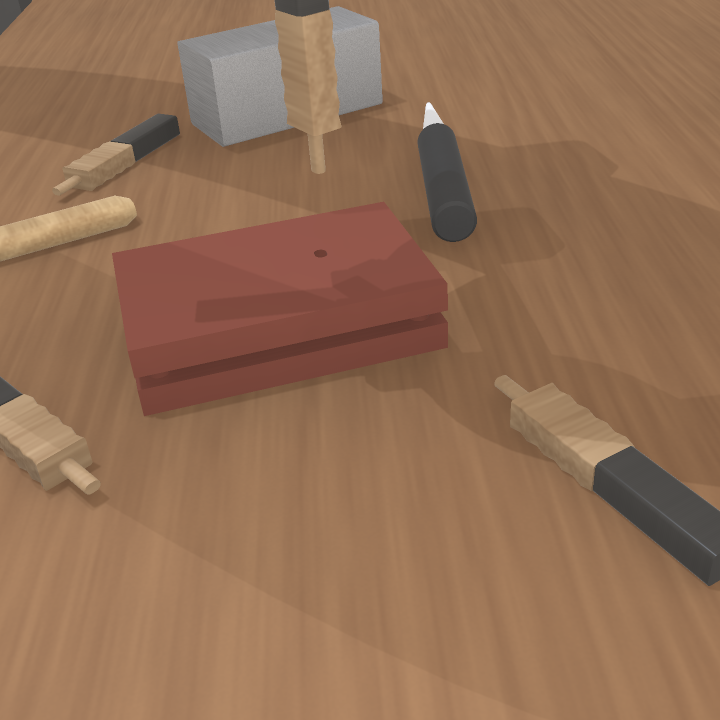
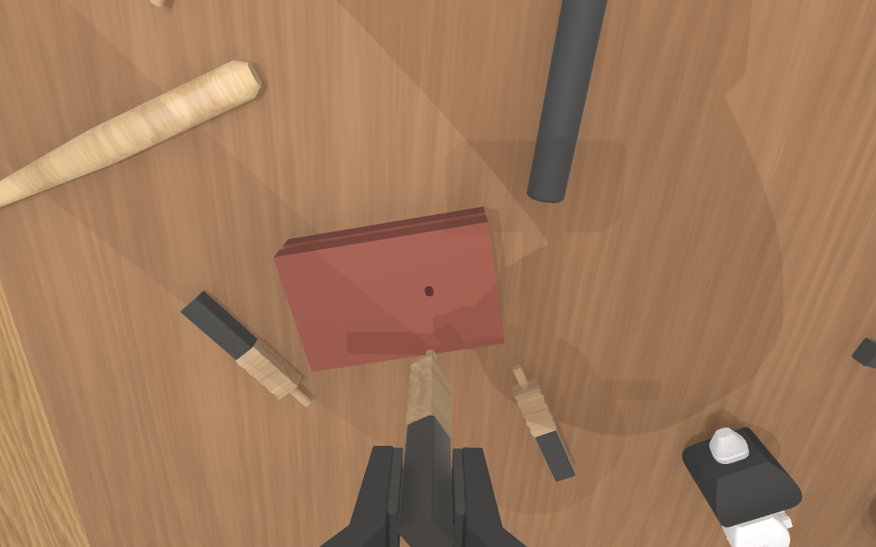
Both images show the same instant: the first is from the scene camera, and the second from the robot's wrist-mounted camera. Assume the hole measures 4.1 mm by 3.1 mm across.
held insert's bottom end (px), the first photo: (318, 170)
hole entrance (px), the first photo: (320, 253)
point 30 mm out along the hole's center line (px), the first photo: (309, 139)
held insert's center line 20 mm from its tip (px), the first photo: (309, 83)
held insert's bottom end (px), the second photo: (431, 354)
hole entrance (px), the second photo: (429, 291)
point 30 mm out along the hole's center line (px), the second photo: (427, 335)
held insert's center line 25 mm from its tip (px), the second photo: (429, 406)
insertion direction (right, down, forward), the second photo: [0.00, -0.41, 0.91]
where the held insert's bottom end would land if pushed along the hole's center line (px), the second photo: (432, 313)
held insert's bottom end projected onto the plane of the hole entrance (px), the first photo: (327, 270)

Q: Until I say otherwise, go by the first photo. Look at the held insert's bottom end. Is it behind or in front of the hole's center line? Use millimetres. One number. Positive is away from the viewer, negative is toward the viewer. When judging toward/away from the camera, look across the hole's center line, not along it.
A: -9.1

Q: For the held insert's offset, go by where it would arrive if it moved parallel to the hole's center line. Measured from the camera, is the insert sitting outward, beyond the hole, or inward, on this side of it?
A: Inward

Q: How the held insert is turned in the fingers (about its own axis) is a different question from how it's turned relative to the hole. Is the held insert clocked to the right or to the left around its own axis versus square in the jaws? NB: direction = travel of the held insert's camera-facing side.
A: right

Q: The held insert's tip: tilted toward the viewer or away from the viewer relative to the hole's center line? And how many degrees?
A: 0 degrees

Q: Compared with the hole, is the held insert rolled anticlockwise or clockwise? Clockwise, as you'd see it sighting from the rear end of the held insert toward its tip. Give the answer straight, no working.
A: anticlockwise

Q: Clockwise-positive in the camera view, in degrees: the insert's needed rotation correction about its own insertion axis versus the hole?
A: 19°

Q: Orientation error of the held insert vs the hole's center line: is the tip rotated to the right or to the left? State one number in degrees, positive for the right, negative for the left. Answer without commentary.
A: 0

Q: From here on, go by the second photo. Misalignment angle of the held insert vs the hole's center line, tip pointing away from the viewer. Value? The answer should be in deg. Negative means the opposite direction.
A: 0

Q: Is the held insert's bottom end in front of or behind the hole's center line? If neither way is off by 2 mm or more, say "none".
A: behind

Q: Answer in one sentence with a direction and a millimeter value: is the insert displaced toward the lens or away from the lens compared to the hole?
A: It is displaced 9.1 mm away from the lens.
